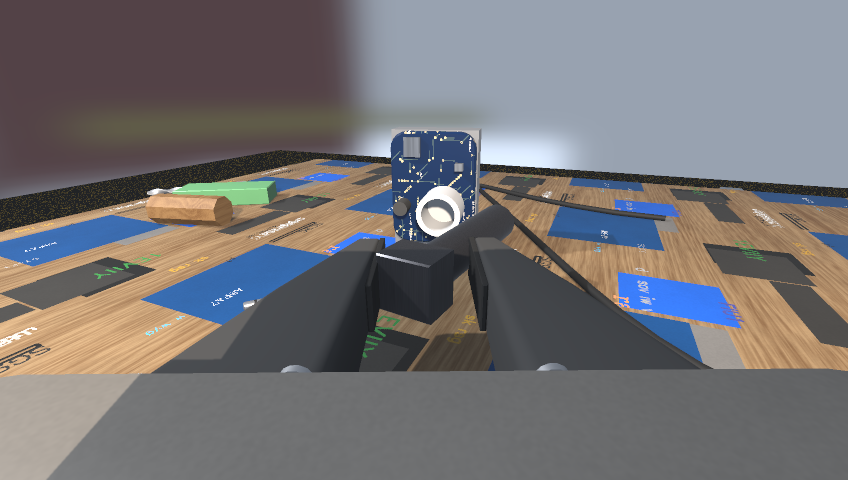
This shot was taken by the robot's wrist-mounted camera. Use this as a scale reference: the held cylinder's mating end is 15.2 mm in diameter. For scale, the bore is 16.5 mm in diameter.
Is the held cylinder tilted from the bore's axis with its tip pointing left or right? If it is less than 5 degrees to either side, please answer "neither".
Right

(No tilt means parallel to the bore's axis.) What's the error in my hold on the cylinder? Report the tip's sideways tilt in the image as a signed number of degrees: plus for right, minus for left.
18°
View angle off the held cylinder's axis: 26 degrees
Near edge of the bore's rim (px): (443, 200)
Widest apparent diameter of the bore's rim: 34 px
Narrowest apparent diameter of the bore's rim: 32 px
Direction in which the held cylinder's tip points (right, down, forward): [0.51, -0.29, 0.81]
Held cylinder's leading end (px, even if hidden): (498, 220)
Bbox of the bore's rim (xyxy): [421, 199, 454, 231]
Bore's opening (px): (437, 215)

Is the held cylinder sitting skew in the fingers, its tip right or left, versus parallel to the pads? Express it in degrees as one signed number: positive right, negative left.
31
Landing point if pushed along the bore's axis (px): (499, 213)

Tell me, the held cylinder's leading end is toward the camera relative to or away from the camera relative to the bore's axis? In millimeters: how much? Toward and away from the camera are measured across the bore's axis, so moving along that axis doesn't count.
Toward, 12.0 mm

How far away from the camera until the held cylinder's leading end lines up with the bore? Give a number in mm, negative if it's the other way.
12.0
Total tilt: 18 degrees
